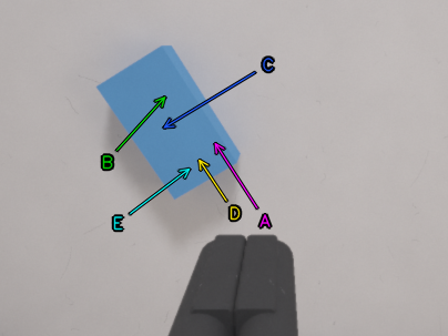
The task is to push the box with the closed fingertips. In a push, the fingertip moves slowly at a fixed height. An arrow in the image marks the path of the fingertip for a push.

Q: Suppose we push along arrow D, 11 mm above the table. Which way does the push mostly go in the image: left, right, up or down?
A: up

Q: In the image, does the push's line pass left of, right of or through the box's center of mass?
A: Through it

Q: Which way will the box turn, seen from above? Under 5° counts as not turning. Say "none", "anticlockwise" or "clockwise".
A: none
